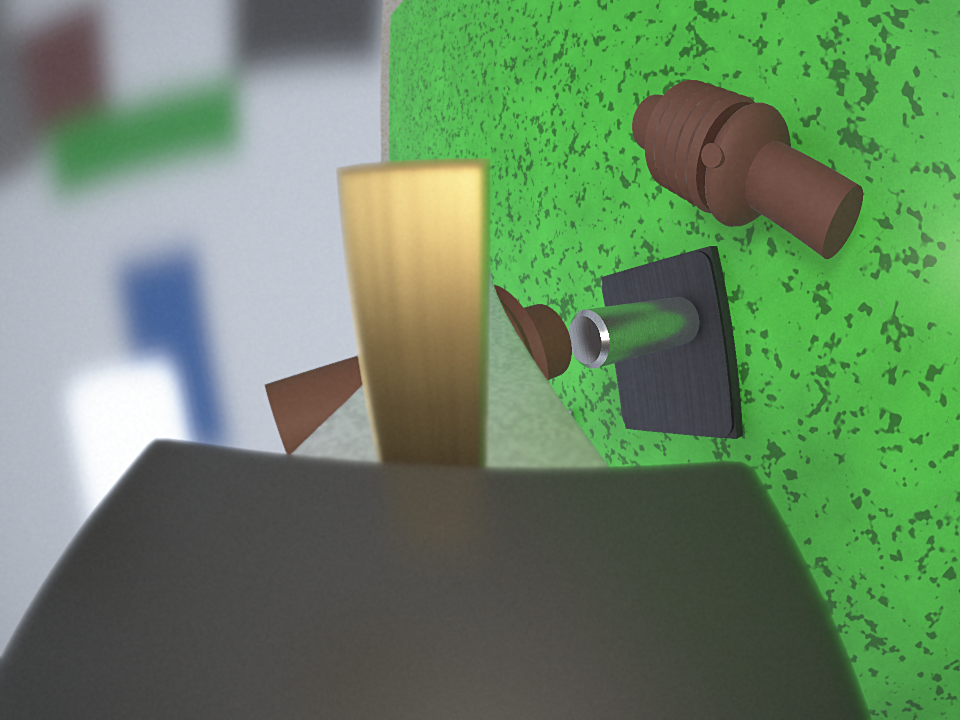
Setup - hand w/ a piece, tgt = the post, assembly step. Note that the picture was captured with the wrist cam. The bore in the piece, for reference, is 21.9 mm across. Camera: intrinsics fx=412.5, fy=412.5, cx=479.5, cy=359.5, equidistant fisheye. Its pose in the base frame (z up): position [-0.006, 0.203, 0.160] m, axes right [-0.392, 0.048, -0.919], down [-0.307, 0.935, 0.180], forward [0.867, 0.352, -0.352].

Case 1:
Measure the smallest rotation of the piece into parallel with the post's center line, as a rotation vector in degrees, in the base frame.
[6, 4, 1]
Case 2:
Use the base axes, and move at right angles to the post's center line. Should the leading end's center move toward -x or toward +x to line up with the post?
-x
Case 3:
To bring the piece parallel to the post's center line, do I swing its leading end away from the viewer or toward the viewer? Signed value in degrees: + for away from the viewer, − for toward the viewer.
-1
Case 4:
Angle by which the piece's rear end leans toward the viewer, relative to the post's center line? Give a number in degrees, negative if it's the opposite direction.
1
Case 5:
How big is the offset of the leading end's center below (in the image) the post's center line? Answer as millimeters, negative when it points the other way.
-2.5
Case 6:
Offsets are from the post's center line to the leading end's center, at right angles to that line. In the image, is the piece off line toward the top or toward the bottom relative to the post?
Toward the top
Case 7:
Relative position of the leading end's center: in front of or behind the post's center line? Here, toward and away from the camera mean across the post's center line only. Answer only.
behind
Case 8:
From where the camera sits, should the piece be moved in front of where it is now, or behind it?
in front
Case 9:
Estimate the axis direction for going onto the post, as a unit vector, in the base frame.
[0.11, 0.04, -0.99]
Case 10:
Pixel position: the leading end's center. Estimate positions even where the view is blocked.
(546, 340)
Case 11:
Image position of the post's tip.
(584, 340)
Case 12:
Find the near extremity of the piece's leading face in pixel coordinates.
(570, 335)
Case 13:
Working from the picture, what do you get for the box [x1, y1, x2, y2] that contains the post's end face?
[568, 315, 601, 364]
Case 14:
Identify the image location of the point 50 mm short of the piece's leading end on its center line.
(415, 385)
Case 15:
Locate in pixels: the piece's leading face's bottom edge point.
(556, 376)
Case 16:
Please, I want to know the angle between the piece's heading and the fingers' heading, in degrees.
54 degrees
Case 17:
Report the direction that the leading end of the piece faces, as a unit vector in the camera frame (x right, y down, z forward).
[0.84, -0.28, 0.47]
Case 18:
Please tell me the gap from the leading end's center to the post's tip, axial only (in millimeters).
13.4 mm
